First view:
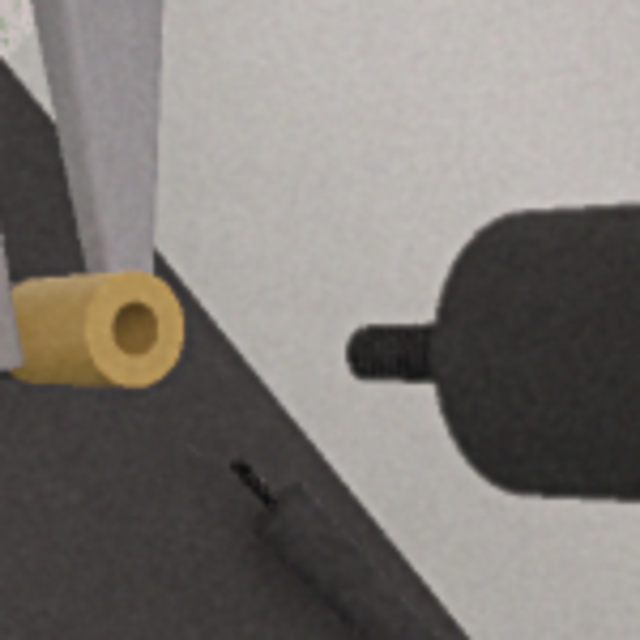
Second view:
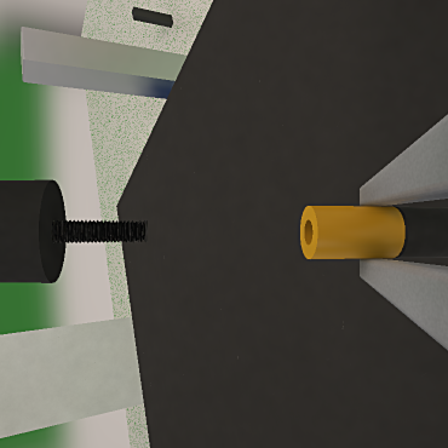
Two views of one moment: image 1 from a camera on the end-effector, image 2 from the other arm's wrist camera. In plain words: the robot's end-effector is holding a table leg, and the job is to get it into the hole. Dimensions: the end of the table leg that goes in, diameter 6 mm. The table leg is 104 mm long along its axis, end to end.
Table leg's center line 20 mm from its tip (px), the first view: [510, 353]
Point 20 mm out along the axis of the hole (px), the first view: [230, 326]
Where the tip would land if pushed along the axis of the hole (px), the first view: [138, 354]
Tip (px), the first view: [365, 353]
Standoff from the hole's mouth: 42.7 mm
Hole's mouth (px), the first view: [135, 328]
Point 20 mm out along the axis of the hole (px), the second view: [235, 232]
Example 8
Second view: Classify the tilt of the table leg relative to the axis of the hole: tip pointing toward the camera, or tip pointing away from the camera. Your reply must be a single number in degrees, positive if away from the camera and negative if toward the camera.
0
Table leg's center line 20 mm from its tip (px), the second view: [66, 231]
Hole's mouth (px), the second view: [308, 232]
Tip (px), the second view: [147, 231]
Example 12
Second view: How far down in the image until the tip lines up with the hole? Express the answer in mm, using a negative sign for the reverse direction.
0.2
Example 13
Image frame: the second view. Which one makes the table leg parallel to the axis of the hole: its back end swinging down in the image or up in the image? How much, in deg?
0°
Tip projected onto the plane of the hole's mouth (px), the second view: [304, 231]
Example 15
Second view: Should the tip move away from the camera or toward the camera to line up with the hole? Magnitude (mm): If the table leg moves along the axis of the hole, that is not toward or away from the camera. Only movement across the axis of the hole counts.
Toward, 3.2 mm
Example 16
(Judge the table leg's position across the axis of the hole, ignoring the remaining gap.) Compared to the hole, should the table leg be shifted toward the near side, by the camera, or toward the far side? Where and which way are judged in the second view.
Toward the near side, 3.2 mm.
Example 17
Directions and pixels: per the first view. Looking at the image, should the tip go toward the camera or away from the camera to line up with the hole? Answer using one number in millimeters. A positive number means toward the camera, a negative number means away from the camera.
0.4
